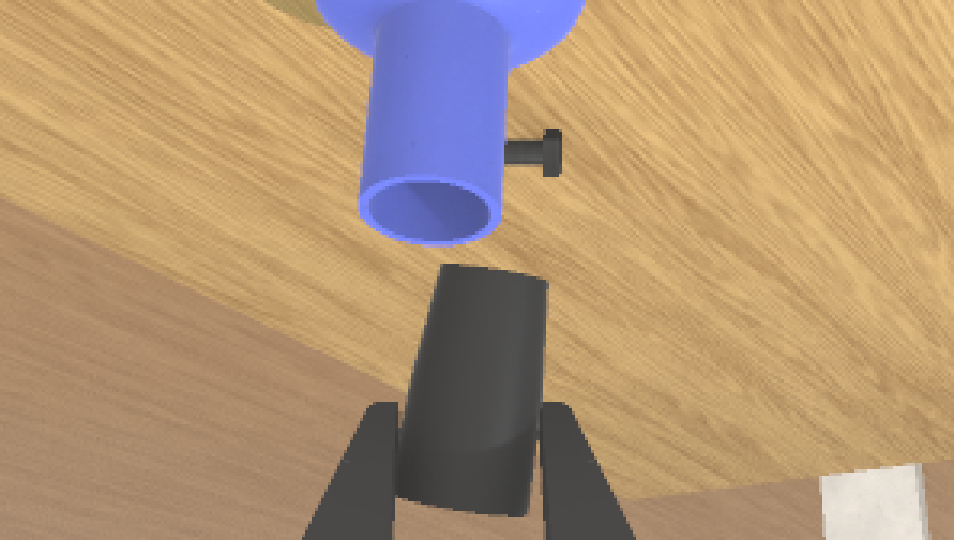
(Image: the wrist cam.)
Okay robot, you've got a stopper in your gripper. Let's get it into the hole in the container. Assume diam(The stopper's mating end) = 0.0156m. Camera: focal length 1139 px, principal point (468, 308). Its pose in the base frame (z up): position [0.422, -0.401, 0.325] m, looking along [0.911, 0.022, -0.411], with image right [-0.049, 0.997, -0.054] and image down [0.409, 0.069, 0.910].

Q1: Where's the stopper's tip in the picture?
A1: (494, 274)
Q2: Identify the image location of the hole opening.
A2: (429, 212)
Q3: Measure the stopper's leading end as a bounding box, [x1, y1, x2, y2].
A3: [440, 263, 548, 283]
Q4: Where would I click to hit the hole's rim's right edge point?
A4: (490, 216)
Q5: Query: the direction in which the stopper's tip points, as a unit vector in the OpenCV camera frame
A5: [0.16, -0.99, 0.06]
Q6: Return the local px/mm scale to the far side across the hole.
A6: 3.6
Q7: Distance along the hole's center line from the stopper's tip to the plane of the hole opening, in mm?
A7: 15.6 mm
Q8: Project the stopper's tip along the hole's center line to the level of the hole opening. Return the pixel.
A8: (500, 160)
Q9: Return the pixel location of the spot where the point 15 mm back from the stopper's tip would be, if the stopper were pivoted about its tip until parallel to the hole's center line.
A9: (488, 394)
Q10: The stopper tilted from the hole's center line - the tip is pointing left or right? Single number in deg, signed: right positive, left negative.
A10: 5.4
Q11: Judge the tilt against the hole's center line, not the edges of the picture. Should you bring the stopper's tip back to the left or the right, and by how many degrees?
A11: The left, 5.4°
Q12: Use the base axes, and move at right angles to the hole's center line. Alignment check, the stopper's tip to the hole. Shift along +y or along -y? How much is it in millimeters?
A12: 8.5 mm -y
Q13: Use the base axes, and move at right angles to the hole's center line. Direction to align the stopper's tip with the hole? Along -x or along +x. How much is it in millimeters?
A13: 14.4 mm +x
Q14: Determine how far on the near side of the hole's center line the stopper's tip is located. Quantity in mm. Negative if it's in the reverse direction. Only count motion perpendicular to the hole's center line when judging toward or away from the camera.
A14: 14.3
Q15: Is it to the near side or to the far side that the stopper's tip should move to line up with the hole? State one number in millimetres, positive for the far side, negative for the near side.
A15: 14.3
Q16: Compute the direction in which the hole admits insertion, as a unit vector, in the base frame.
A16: [0.00, 0.00, -1.00]
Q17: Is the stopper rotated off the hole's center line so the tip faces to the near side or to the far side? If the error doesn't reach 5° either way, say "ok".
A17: near side
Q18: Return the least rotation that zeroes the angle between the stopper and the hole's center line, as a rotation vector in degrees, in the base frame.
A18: [-5, -21, 0]
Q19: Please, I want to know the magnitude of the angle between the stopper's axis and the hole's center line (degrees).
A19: 21.3
